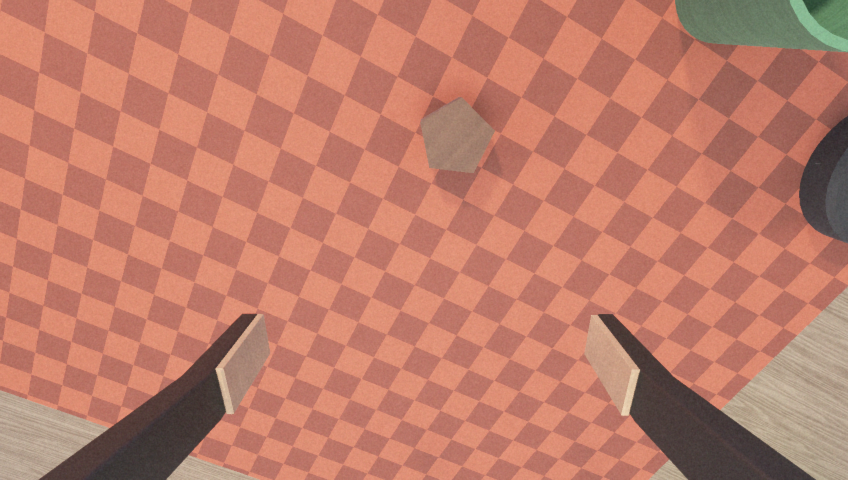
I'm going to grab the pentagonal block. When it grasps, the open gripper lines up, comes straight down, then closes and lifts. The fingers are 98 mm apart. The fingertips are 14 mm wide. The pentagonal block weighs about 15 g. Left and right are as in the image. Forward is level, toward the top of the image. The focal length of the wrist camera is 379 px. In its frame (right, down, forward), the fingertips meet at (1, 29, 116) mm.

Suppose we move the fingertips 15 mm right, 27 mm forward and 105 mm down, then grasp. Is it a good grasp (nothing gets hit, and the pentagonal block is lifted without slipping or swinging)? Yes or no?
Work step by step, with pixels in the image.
Open fingertips: (364, 177) and (546, 177)
Their height above the table: 32 mm
Way in: clear.
Between the pads: nothing. They close 9 mm short of it.
Answer: No

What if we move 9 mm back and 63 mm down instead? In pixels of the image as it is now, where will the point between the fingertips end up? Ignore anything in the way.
(426, 271)

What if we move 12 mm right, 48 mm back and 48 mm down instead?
(452, 360)

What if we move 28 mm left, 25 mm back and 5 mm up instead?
(339, 409)

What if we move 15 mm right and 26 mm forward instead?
(480, 256)

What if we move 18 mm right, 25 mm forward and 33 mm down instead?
(476, 221)

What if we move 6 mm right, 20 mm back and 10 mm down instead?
(443, 366)

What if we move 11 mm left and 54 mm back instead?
(396, 460)

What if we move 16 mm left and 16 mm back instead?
(377, 375)
